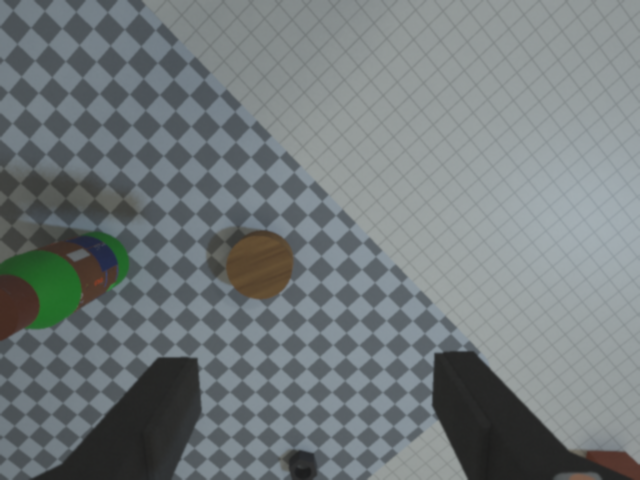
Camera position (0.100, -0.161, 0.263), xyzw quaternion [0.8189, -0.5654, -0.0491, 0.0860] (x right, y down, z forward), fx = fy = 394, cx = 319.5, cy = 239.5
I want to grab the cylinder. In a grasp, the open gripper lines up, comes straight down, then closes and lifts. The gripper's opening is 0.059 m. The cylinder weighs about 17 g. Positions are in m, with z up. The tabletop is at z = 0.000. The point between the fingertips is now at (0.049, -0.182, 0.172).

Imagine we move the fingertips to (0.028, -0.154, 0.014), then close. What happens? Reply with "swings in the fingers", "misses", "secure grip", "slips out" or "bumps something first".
secure grip

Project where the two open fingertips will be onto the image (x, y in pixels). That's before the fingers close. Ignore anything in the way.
(217, 262) and (308, 261)

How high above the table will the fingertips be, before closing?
0.014 m

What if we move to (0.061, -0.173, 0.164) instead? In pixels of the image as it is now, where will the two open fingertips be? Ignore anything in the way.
(190, 318) and (411, 314)

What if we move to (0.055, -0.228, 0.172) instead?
(377, 420) and (601, 415)

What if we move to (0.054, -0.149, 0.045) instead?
(211, 232) and (316, 230)

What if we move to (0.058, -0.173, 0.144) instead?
(208, 302) and (394, 299)

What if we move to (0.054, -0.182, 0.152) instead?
(223, 333) and (419, 329)

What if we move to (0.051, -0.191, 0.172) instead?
(236, 389) and (467, 384)

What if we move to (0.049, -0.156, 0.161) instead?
(123, 332) and (337, 328)
